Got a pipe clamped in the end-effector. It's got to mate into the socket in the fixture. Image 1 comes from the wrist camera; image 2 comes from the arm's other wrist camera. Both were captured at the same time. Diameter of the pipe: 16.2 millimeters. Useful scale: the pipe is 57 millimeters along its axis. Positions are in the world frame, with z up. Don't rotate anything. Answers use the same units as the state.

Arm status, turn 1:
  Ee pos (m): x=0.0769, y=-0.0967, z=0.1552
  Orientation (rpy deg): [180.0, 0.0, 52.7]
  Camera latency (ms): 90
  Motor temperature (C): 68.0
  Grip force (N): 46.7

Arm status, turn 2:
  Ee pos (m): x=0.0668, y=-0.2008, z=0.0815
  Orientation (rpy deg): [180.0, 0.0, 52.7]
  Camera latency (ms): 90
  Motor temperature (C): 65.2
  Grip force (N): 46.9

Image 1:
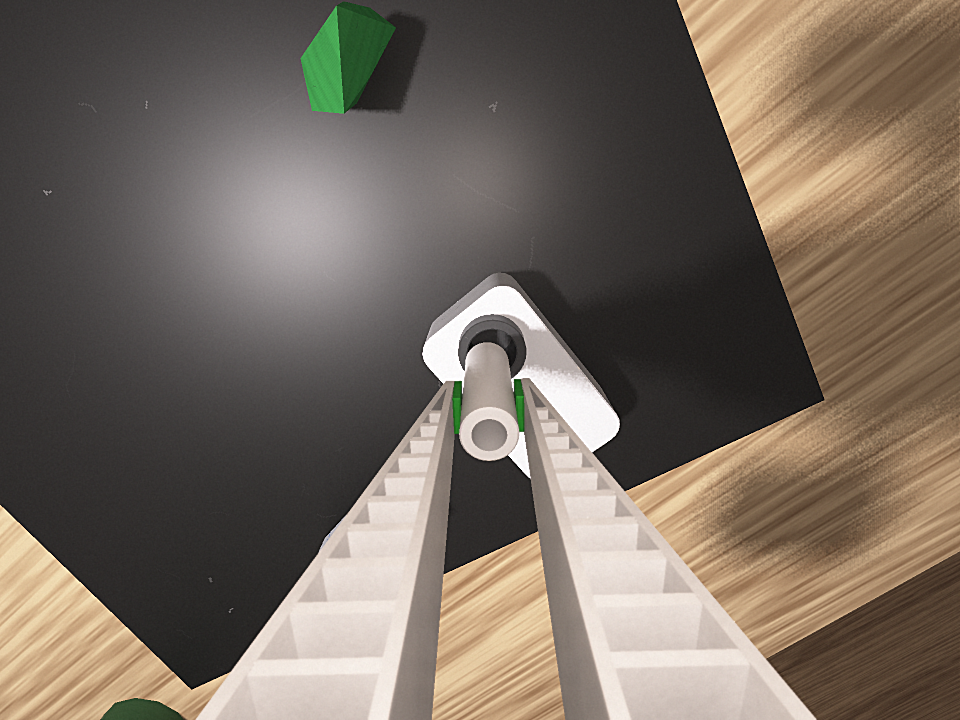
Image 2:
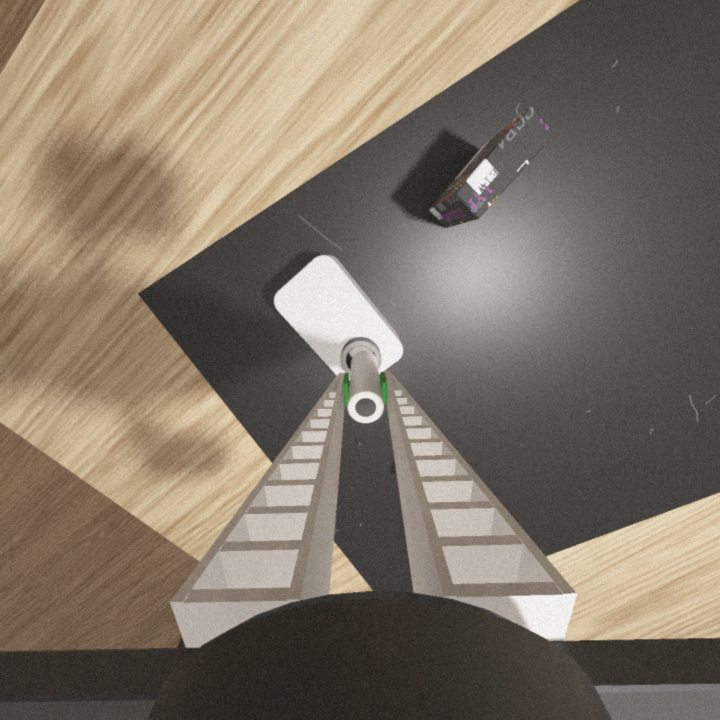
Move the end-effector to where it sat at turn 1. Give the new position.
x=0.0769, y=-0.0967, z=0.1552
